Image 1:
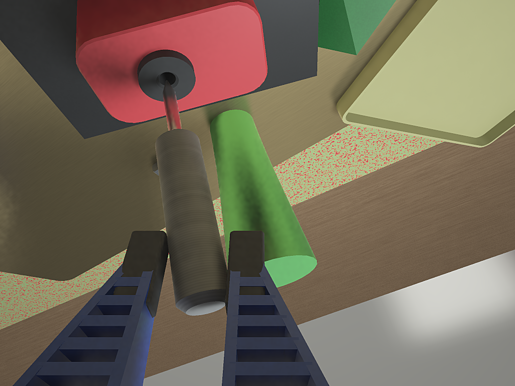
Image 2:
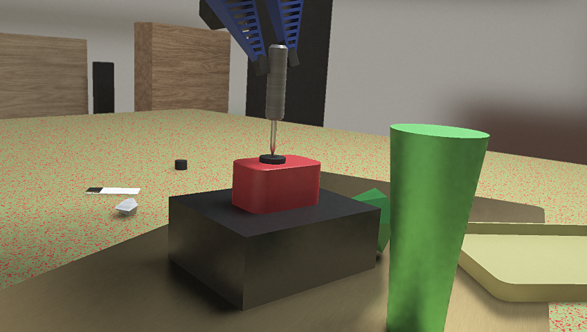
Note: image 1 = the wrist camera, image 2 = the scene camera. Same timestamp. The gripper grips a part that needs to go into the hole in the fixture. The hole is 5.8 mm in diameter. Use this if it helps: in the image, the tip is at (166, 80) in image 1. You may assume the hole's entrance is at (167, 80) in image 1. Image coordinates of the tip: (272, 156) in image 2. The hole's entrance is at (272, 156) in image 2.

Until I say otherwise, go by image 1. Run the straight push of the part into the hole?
Yes. It's lined up and straight, so guide it straight in.
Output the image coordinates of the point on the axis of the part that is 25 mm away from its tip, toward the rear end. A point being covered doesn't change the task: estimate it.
(176, 135)
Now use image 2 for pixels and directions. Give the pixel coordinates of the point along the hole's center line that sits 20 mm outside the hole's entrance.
(274, 129)
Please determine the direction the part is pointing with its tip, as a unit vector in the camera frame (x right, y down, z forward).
[-0.06, 0.98, 0.20]
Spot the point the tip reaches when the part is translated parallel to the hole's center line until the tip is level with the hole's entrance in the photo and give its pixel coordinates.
(272, 156)
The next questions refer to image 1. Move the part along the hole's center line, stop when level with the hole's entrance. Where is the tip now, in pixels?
(166, 80)
